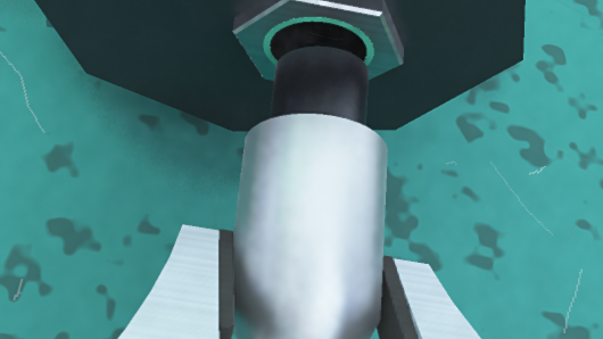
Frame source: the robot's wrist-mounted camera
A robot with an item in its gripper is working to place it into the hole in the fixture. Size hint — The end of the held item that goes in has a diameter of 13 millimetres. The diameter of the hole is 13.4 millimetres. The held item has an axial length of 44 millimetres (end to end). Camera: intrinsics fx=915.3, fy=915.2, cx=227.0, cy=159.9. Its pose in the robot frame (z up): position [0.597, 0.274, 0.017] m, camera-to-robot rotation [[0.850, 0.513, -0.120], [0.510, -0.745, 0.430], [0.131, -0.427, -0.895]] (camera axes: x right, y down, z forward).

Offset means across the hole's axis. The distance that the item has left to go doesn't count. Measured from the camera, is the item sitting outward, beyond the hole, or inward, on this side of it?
Outward
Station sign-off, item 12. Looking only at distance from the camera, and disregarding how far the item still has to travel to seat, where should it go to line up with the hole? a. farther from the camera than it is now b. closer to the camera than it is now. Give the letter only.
b
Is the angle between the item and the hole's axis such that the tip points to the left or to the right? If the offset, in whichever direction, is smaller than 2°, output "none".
none
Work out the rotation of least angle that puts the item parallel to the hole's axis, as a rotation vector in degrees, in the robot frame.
[0, 0, -1]
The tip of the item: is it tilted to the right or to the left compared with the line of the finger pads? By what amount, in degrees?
0°
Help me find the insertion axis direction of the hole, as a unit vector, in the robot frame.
[-0.40, 0.92, 0.00]
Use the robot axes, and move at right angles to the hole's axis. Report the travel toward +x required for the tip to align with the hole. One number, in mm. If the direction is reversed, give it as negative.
-1.1
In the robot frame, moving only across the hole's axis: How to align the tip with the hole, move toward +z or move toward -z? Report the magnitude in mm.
2.1 mm +z
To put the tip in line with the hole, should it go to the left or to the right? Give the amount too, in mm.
0.8 mm left
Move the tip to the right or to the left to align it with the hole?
left
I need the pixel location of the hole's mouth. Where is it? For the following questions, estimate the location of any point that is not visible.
(318, 49)
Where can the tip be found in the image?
(322, 60)
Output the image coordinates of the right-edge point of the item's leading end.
(355, 63)
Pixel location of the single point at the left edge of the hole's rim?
(269, 45)
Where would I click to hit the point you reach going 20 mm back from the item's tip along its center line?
(312, 190)
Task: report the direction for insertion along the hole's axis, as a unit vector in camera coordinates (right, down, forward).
[0.13, -0.89, 0.44]
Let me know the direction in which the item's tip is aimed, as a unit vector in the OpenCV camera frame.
[0.12, -0.89, 0.44]
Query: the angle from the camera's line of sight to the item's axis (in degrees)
57
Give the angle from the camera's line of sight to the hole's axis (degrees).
56
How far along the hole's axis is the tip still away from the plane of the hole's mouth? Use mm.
0.2 mm
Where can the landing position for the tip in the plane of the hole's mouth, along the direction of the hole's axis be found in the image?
(322, 59)
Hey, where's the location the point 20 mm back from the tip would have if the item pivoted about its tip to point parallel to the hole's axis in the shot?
(309, 189)
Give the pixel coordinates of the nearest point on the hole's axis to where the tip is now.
(317, 51)
